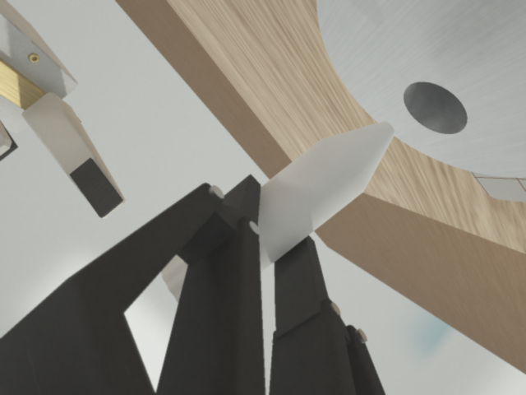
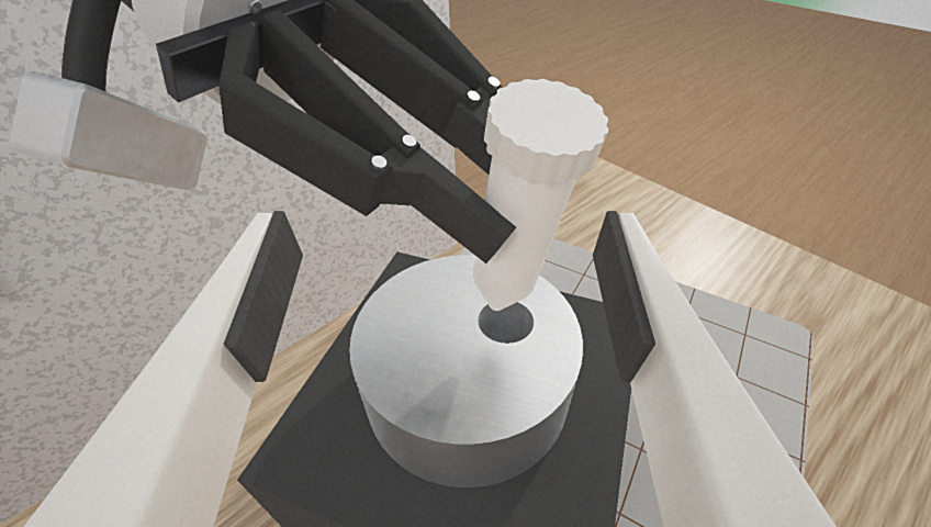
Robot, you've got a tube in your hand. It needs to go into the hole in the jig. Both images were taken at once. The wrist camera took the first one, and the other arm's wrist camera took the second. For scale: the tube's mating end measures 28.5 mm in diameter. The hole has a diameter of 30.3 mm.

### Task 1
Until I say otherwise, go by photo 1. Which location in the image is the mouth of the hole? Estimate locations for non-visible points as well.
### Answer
(433, 109)
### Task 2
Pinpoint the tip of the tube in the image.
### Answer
(389, 127)
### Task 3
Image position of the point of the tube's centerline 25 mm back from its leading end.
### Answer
(342, 164)
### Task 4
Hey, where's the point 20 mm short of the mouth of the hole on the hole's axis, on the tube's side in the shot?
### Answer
(405, 141)
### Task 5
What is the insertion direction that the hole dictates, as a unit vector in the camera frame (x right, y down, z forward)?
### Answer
[0.68, -0.73, 0.13]
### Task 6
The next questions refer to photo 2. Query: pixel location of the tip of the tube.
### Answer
(496, 304)
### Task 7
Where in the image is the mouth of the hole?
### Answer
(505, 320)
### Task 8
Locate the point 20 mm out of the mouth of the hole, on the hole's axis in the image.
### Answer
(507, 295)
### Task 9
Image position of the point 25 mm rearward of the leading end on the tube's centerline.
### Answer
(504, 275)
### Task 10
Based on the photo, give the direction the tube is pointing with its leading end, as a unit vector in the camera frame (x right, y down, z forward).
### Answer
[-0.09, 0.57, 0.82]
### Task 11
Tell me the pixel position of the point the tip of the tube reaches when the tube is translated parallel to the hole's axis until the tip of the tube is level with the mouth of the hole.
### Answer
(495, 332)
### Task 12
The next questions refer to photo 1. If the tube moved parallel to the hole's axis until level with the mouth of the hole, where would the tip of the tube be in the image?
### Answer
(422, 91)
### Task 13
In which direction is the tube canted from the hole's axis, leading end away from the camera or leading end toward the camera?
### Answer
Toward
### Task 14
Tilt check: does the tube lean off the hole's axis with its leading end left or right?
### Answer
Right
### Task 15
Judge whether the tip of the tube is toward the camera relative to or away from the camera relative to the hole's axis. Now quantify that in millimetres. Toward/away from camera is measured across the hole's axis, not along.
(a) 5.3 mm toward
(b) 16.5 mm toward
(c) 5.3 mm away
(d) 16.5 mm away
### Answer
a
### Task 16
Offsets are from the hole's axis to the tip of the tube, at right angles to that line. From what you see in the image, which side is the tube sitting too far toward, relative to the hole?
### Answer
The left
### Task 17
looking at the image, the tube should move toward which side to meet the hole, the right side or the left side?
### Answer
the right side
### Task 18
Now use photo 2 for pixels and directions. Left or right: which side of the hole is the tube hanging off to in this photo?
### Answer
left
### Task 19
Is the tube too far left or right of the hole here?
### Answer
left
